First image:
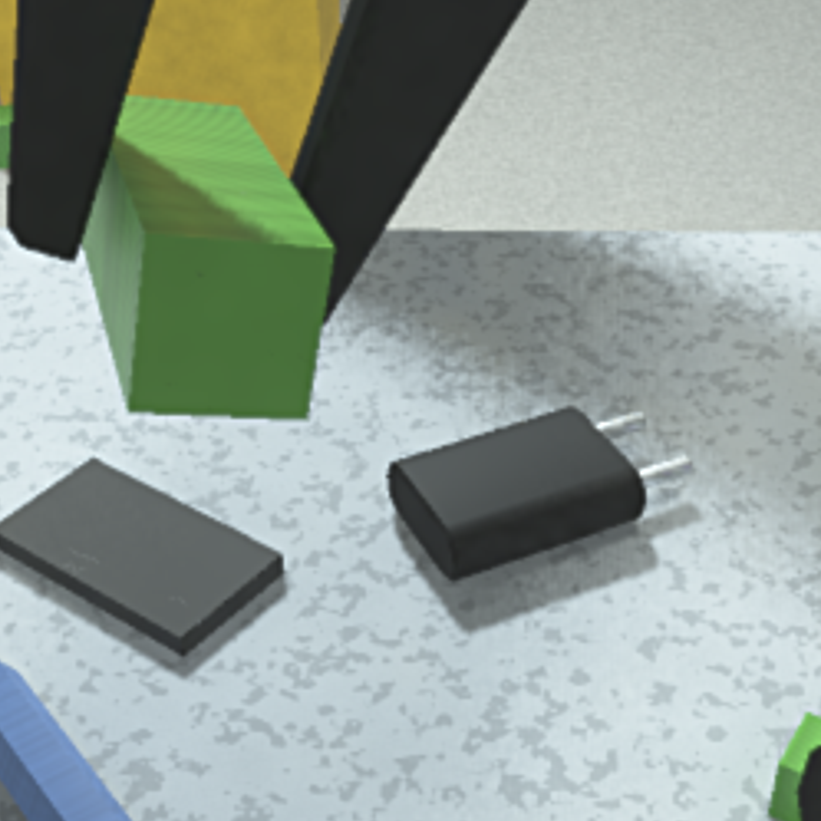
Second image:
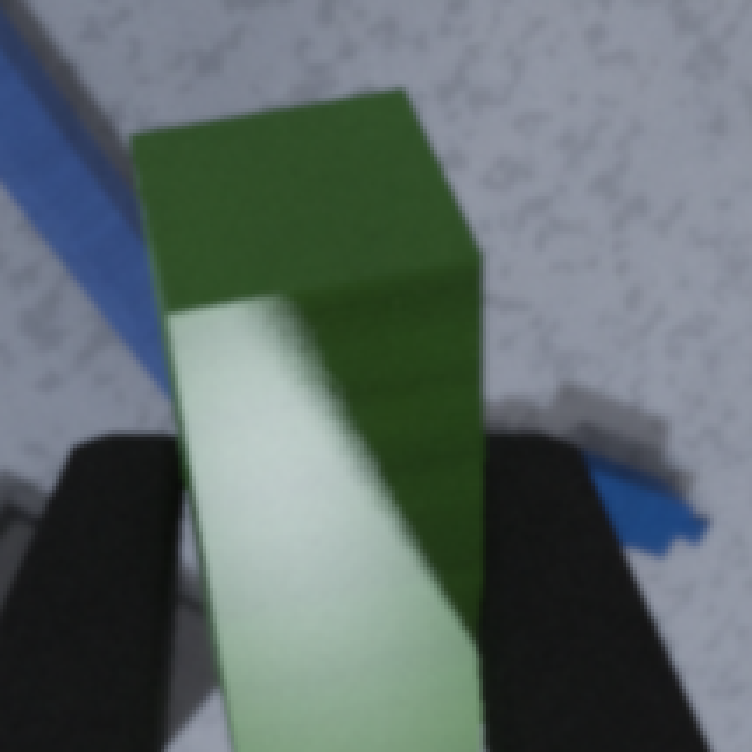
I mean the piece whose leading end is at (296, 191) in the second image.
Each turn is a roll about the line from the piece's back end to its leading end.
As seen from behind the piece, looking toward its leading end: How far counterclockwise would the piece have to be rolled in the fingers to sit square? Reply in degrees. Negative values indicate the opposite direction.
12
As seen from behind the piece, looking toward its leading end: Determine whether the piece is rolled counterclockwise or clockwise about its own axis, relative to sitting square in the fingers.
Clockwise
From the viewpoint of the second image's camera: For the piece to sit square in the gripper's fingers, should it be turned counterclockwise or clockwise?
Clockwise
